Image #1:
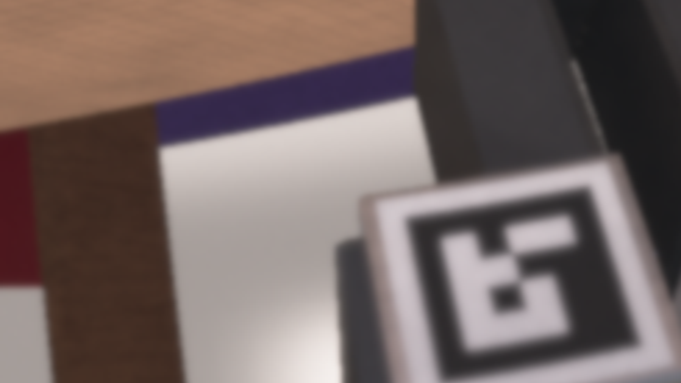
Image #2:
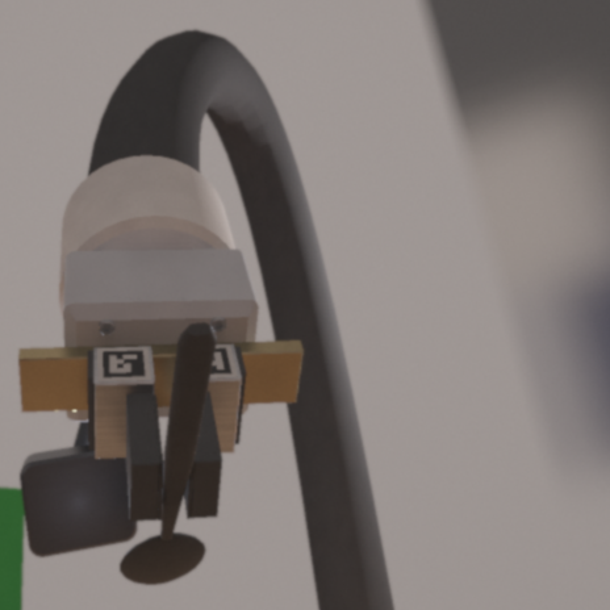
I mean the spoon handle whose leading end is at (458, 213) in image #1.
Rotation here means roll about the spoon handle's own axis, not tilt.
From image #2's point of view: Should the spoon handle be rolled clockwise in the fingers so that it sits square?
Yes
